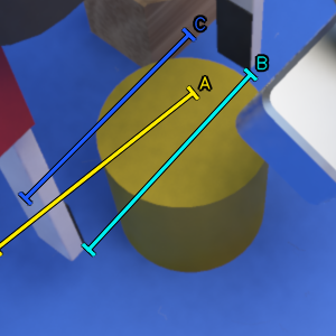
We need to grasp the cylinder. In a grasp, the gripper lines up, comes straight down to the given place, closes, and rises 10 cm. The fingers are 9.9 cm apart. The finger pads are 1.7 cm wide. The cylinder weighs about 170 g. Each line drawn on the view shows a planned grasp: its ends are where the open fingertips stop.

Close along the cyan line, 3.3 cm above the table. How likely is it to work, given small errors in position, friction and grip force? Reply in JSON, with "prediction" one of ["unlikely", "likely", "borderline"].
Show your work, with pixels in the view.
Open fingertips: (88, 249) and (250, 74)
Way in: clear.
The fingers overlap it by 2.8 cm from their tips.
Width at the pads: 6.1 cm
Once gripped, the pads press on it head-on.
Weight: about 170 g
Center of mass: (188, 170), 0.7 cm horizontally from the middle of where it's gripped
The pads can hold that.
Answer: {"prediction": "likely"}
